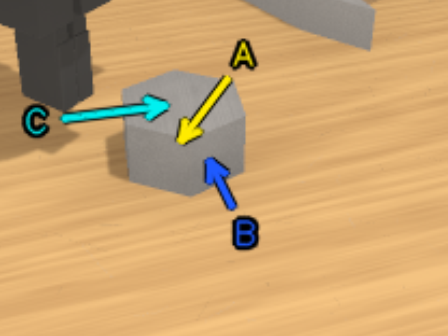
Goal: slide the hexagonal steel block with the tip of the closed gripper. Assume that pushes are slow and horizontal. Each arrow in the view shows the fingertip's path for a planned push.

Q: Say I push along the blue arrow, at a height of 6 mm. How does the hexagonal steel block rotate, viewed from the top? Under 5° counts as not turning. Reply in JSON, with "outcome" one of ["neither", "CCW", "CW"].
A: {"outcome": "CCW"}
